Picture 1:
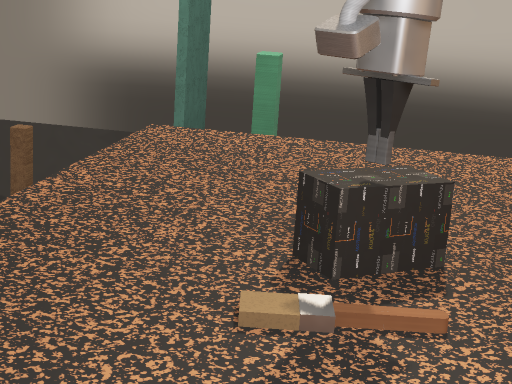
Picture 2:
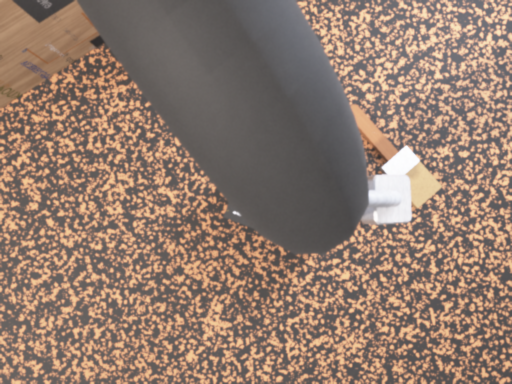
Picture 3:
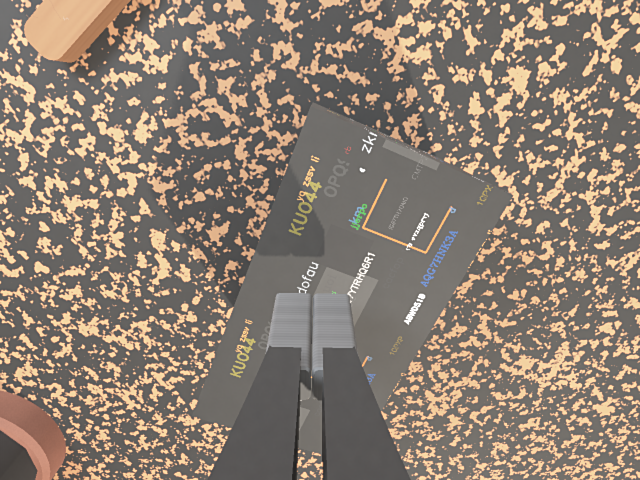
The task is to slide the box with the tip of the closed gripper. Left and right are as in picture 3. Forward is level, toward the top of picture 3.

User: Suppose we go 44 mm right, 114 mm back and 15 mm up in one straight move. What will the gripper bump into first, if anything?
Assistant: Nothing
